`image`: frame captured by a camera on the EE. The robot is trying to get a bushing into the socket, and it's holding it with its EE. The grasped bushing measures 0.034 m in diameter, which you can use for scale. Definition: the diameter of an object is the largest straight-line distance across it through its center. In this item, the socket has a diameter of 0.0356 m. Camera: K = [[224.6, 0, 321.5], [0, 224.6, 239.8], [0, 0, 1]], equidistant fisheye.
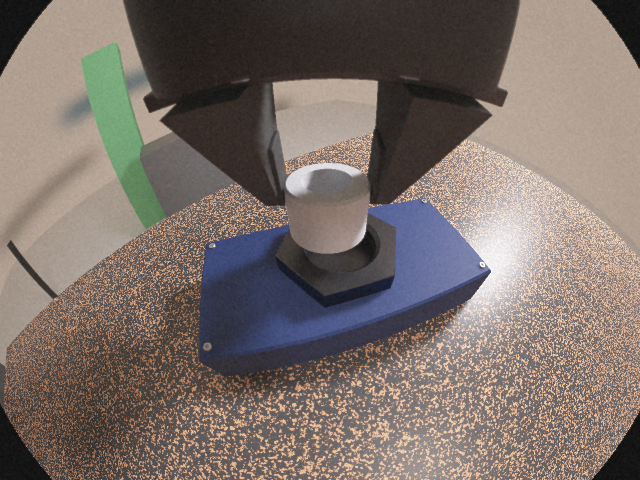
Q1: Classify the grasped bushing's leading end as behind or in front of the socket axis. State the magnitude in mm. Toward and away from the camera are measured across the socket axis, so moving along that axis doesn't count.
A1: in front, 1.0 mm

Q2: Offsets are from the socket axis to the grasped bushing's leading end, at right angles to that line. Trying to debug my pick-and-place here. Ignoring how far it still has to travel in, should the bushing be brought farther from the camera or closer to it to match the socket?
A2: Farther

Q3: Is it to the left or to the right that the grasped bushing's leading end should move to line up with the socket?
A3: right

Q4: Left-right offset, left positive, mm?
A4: 5.5 mm
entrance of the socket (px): [339, 240]
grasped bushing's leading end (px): [327, 226]
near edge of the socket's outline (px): [340, 269]
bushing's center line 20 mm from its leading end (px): [327, 187]
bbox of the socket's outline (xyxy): [303, 217, 376, 269]
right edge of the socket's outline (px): [376, 240]
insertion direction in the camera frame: [0.04, 0.72, 0.70]
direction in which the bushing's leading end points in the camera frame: [0.03, 0.72, 0.69]
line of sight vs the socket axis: 45.7°
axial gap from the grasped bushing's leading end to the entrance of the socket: 10.0 mm
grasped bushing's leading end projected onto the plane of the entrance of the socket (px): [328, 241]
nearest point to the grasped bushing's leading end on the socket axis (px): [340, 224]
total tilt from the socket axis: 1.0°
